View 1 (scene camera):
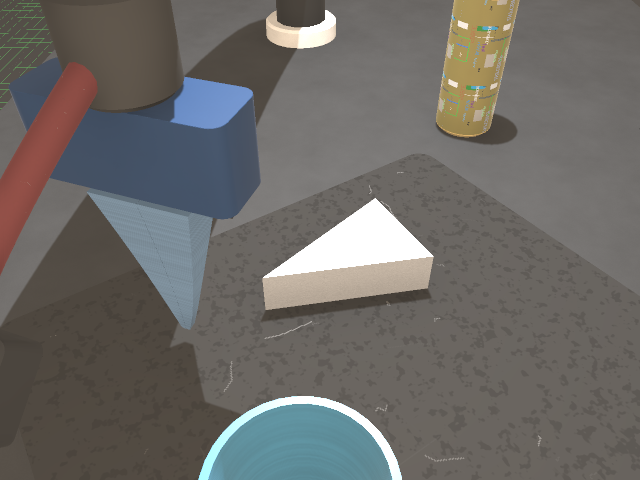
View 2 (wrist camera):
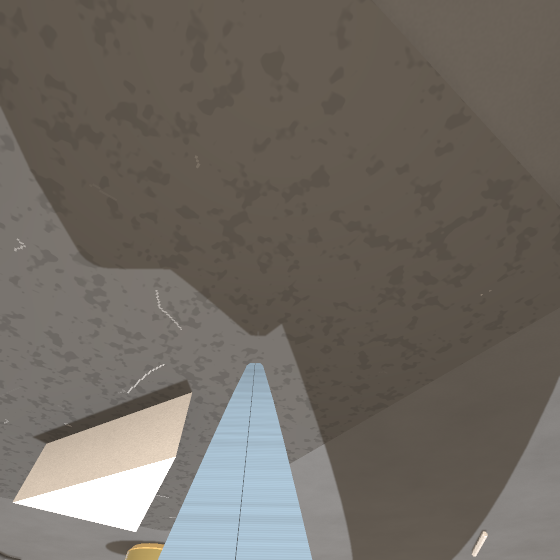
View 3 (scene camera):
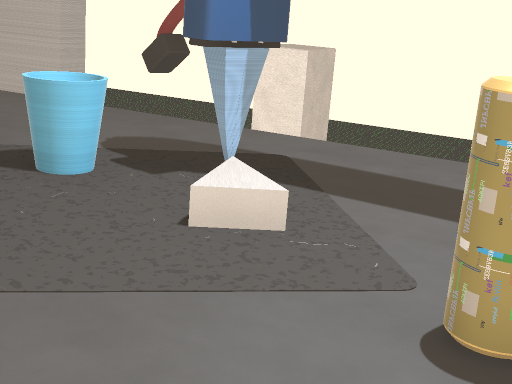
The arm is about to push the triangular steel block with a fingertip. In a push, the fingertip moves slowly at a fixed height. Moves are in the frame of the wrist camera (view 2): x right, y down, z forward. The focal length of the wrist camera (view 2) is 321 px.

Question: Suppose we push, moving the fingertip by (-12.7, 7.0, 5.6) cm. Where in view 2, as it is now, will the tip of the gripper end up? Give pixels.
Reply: (37, 463)

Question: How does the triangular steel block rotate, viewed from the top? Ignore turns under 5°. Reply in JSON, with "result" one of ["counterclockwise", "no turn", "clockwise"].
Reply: {"result": "no turn"}
